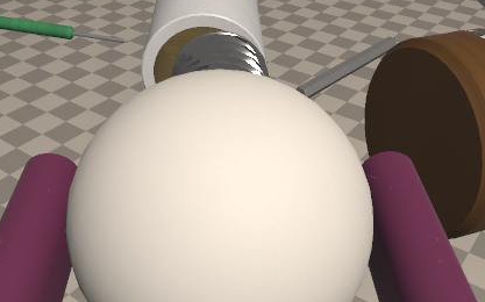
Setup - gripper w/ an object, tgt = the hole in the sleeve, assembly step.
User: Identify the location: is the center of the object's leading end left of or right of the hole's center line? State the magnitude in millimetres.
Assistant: right, 4.1 mm
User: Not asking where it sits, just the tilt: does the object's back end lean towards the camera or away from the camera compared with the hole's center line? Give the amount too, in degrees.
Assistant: 0°
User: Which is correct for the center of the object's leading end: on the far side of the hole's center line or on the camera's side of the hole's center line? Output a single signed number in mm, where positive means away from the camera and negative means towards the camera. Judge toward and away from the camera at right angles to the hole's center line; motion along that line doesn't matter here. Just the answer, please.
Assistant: -0.3
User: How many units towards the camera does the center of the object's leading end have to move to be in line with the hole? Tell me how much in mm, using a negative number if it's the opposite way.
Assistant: -0.3
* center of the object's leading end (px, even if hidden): (219, 73)
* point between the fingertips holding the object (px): (220, 188)
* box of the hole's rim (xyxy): [153, 27, 254, 117]
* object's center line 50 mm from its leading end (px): (220, 191)
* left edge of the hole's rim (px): (153, 73)
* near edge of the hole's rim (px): (204, 26)
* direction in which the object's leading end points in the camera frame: [-0.01, -0.60, 0.80]
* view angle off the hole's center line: 27°
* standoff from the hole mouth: 0.1 mm
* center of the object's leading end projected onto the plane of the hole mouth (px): (219, 73)
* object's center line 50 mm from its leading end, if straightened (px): (220, 191)
